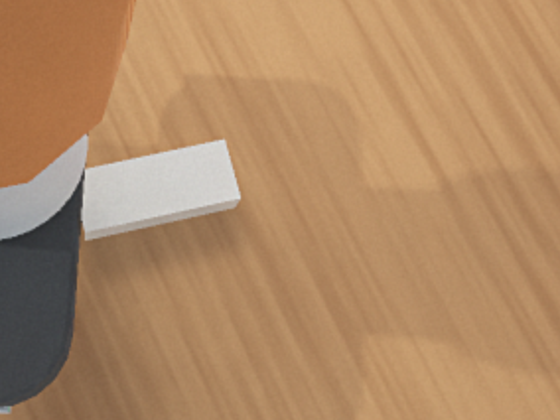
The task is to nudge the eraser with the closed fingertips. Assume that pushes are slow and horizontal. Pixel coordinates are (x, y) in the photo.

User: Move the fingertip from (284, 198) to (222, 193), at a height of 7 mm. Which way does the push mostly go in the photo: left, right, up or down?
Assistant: left

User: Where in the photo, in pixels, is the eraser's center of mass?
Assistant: (154, 190)

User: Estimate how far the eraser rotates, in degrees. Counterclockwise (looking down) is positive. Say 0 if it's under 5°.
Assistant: 0
